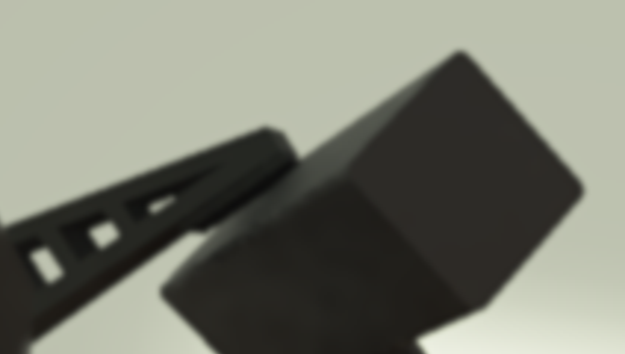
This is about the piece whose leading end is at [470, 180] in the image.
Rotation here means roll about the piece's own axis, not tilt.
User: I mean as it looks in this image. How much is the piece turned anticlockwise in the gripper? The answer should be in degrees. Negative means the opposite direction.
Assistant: 16.5
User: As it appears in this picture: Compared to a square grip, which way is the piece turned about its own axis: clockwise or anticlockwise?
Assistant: anticlockwise
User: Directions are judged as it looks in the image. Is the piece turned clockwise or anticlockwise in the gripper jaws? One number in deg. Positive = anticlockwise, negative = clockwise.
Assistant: 16.5
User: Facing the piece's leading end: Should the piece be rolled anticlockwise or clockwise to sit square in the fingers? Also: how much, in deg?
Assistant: clockwise, 16.5 degrees
